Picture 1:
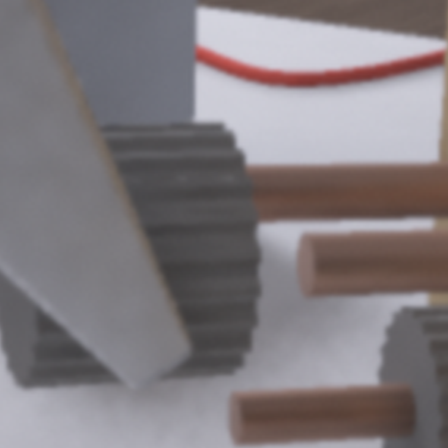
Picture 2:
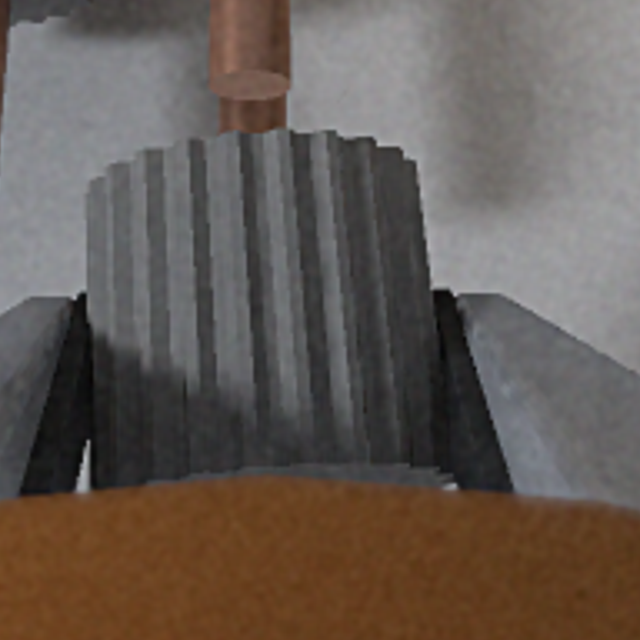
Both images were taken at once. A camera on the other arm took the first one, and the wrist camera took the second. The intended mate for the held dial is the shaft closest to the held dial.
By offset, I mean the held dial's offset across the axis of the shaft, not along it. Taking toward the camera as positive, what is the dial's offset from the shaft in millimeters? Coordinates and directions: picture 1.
0.7 mm
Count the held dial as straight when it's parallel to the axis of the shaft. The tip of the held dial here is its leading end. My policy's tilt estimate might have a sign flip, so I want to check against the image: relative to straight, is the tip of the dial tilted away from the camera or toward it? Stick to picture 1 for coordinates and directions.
The tip is tilted away from the camera.
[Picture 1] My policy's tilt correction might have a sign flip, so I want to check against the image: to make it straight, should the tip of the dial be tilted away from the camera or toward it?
The tip should be tilted toward the camera.
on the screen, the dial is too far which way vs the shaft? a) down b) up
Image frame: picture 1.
b
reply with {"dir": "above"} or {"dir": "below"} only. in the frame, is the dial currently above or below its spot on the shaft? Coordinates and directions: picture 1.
{"dir": "above"}
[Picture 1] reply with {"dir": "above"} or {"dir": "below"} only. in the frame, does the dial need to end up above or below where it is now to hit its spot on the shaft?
{"dir": "below"}
